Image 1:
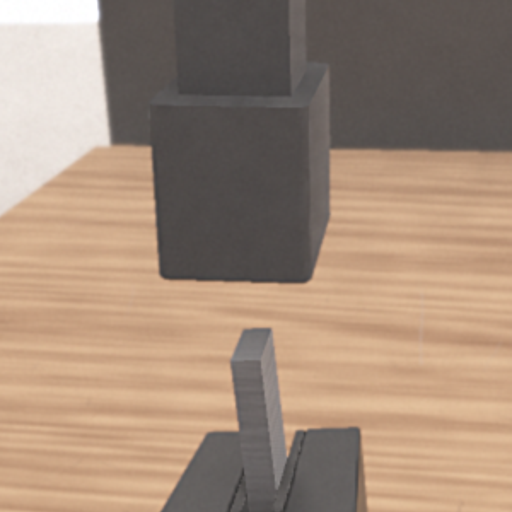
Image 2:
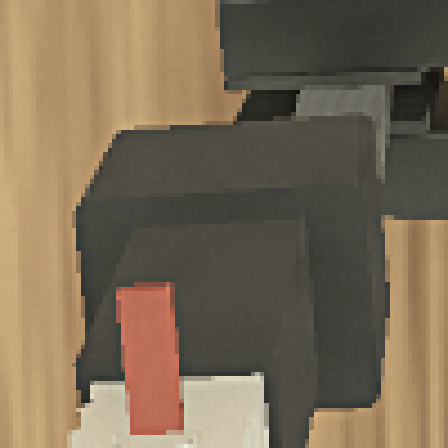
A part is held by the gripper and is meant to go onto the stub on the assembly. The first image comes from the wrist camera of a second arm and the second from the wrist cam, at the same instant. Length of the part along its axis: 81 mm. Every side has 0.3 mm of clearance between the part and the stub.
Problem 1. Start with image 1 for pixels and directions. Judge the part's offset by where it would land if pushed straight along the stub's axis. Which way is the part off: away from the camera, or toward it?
away
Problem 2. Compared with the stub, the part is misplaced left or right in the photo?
Right
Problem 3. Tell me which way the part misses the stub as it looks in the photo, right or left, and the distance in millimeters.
Right, 1.2 millimeters
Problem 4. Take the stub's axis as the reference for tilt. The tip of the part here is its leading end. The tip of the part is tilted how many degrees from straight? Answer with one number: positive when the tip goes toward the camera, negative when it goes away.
-2°
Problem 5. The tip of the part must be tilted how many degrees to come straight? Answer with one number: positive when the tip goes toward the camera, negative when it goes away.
+2°
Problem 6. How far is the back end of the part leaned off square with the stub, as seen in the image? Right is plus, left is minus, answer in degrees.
4°
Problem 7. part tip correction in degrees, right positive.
4
